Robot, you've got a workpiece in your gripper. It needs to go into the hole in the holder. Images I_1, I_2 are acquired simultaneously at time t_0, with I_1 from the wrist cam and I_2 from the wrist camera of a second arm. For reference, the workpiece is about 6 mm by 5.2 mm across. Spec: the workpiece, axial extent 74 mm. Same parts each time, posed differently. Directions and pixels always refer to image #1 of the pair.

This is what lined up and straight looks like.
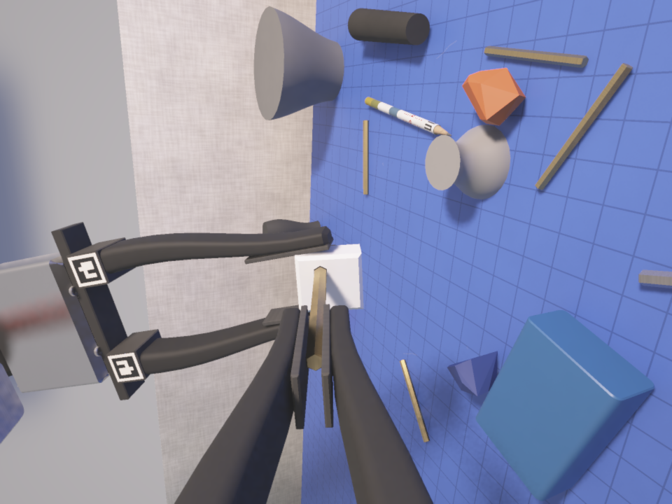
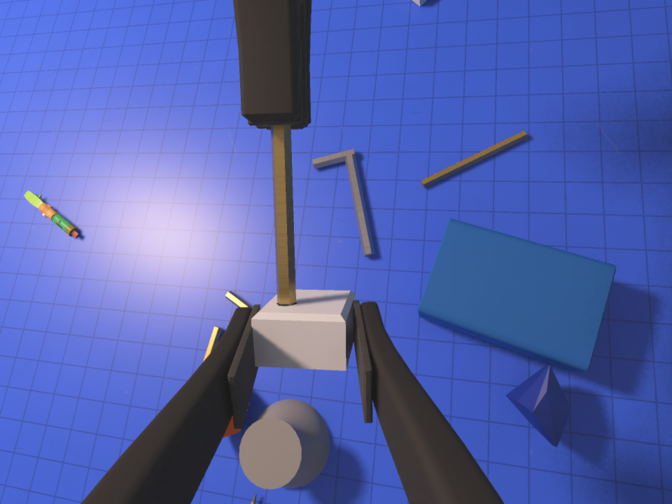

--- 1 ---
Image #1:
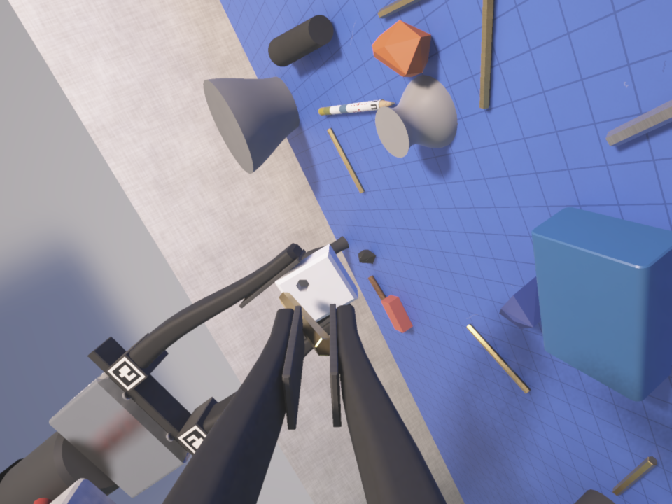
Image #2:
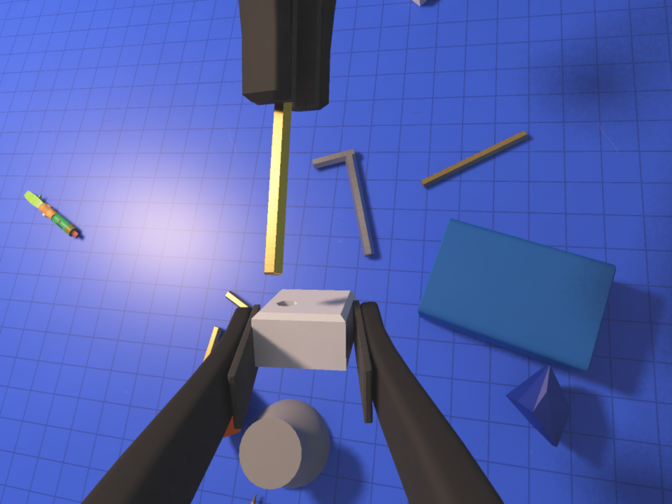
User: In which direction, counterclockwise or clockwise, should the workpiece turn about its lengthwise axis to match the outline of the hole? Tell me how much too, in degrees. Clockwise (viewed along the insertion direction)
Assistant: 10° counterclockwise
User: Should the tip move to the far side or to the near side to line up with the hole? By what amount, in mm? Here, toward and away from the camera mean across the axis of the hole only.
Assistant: 4.1 mm to the near side
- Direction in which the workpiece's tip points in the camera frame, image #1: [-0.27, -0.09, 0.96]
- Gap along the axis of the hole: 10.6 mm
